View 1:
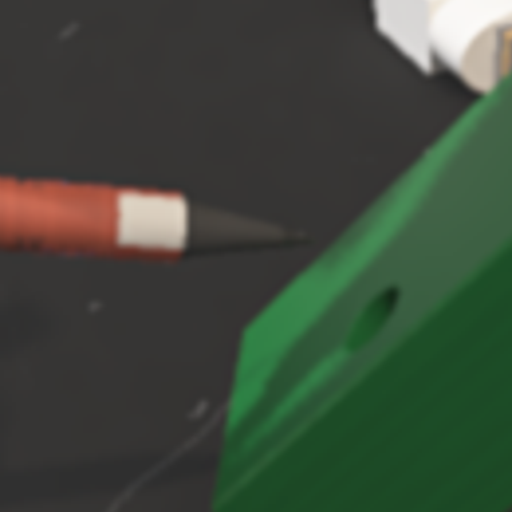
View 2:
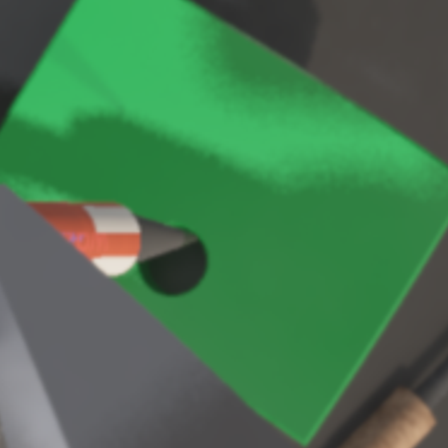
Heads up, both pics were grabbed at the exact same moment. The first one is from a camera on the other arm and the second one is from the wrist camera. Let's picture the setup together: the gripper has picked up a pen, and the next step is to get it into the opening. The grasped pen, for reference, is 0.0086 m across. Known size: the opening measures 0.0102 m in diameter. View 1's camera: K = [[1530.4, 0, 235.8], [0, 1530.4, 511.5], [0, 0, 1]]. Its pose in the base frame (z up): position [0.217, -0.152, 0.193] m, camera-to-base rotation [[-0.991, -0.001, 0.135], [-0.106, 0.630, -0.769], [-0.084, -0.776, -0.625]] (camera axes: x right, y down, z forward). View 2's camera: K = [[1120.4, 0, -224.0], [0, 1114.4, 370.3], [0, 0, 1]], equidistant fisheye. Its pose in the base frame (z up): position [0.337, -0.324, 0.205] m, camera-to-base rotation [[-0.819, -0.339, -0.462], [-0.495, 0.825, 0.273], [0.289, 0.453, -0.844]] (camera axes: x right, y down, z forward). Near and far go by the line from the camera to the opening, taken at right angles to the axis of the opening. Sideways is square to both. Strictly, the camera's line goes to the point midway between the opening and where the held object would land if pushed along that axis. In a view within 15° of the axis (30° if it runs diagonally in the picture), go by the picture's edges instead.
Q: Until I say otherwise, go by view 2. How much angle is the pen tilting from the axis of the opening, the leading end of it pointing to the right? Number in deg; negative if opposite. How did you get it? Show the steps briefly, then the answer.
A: Leading end at [195, 237]
20 mm back along its center line: [103, 238]
If it were straight, that would be at [191, 229]
The difference has a component of 89.7 px to the left
At about 8.48 px/mm, that's 89.7 / 8.48 = 10.6 mm
Its rear end leans asin(10.6 / 20) = 32° that way, so its leading end points to the right
Final answer: 32
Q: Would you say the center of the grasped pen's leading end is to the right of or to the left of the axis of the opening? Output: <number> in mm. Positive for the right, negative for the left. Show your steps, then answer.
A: Leading end at [195, 237], opening at [171, 259]
Gap along the axis ≈ 11.9 mm
Pushed straight in, it lands at [197, 241]
Its miss has a component of 25.5 px to the right
Scale that way ≈ 6.92 px/mm
Offset = 25.5 / 6.92 = 3.7 mm
Final answer: 3.7
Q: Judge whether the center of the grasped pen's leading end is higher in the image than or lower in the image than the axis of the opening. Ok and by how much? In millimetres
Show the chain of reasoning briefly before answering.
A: Leading end at [195, 237], opening at [171, 259]
Gap along the axis ≈ 11.9 mm
Pushed straight in, it lands at [197, 241]
Its miss has a component of 18.8 px toward the top of the picture
Scale that way ≈ 7.02 px/mm
Offset = 18.8 / 7.02 = 2.7 mm
Final answer: Higher, 2.7 mm
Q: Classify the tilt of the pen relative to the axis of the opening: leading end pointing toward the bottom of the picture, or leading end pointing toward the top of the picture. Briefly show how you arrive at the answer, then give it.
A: Leading end at [195, 237]
20 mm back along its center line: [103, 238]
If it were straight, that would be at [191, 229]
The difference has a component of 8.7 px toward the bottom of the picture
At about 8.58 px/mm, that's 8.7 / 8.58 = 1.0 mm
Its rear end leans asin(1.0 / 20) = 3° that way, so its leading end points toward the top of the picture
Final answer: Up
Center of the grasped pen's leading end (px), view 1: [313, 239]
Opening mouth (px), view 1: [371, 319]
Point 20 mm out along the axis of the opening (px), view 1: [253, 226]
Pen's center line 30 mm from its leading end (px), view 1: [84, 221]
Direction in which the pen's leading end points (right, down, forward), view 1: [0.95, 0.02, 0.31]
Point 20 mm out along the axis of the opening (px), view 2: [164, 255]
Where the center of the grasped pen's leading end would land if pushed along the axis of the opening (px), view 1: [381, 294]
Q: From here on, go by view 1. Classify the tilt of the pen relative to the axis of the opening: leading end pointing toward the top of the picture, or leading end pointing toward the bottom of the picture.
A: Up
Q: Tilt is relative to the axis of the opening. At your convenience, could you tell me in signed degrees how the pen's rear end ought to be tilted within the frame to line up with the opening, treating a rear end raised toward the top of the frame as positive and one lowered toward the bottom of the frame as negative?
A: +31°
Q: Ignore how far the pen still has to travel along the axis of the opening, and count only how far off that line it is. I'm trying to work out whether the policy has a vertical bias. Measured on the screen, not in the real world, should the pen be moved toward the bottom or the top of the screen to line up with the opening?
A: Bottom
